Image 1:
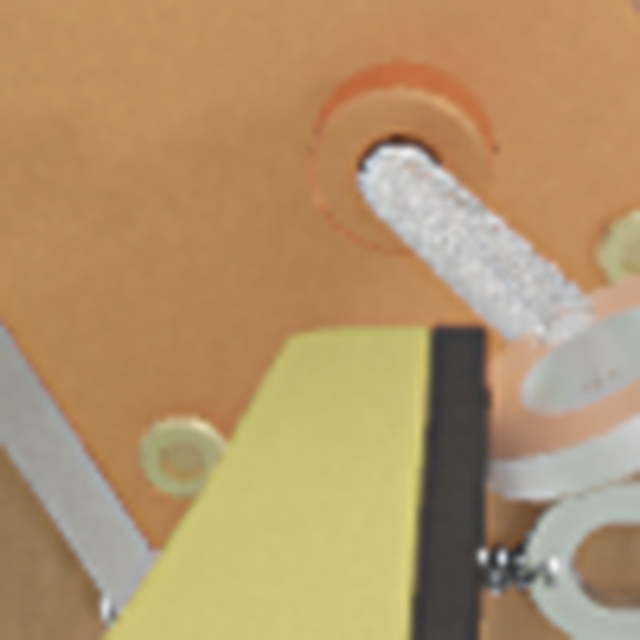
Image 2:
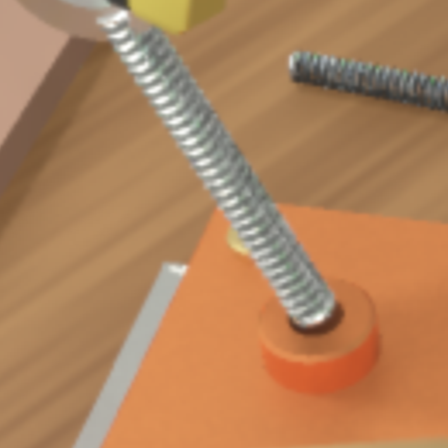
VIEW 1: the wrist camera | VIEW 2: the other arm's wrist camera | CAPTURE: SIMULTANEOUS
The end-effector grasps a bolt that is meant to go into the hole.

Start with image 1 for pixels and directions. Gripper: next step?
Swing the bolt's tail end 16° left and 13° farther from the camera, pivoting on its tip. Then push it straight in.
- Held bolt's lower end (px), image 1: (395, 179)
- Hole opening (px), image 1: (400, 174)
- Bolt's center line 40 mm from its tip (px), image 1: (632, 397)
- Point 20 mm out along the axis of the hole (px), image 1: (374, 343)
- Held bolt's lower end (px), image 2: (315, 310)
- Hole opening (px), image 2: (316, 315)
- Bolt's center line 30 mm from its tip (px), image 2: (135, 34)
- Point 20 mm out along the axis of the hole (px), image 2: (283, 132)
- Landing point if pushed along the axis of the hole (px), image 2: (316, 317)
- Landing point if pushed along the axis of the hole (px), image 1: (396, 173)
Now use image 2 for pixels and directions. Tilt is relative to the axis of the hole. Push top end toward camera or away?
toward
